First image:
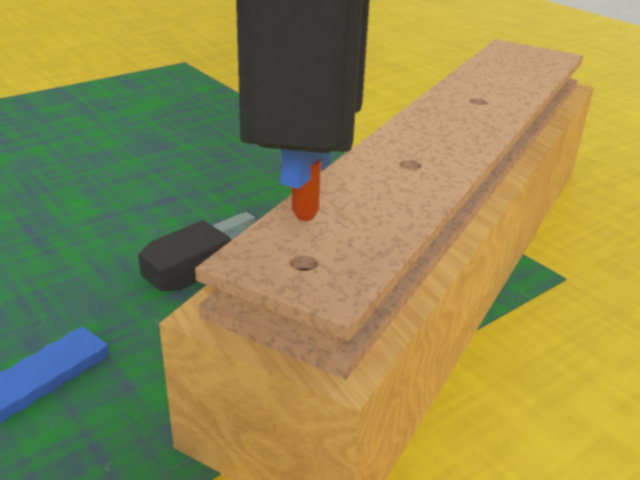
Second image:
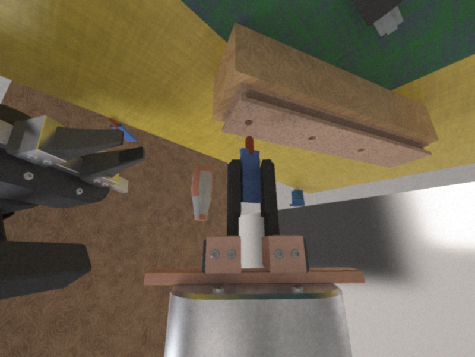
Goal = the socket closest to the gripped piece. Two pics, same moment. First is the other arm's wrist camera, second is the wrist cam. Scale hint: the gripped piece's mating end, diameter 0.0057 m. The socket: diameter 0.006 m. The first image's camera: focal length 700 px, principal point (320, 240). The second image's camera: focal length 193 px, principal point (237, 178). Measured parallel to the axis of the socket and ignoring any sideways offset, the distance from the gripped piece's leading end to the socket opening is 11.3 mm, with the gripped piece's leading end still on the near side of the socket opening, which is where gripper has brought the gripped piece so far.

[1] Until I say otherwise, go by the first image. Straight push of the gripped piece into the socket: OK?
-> Yes. It's lined up and straight, so guide it straight in.
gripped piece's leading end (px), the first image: (305, 216)
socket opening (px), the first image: (304, 262)
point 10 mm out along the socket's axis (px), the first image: (305, 222)
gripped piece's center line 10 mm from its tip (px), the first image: (306, 173)
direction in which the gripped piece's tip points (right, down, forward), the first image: [-0.03, 0.84, 0.54]
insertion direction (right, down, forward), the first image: [-0.03, 0.84, 0.54]
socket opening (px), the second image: (248, 122)
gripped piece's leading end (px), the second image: (249, 137)
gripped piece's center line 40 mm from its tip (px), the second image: (251, 194)
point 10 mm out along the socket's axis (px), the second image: (249, 135)
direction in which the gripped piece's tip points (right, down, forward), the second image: [-0.01, -0.95, 0.32]
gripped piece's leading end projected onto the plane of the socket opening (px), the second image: (248, 122)
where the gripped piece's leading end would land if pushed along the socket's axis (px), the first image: (304, 262)
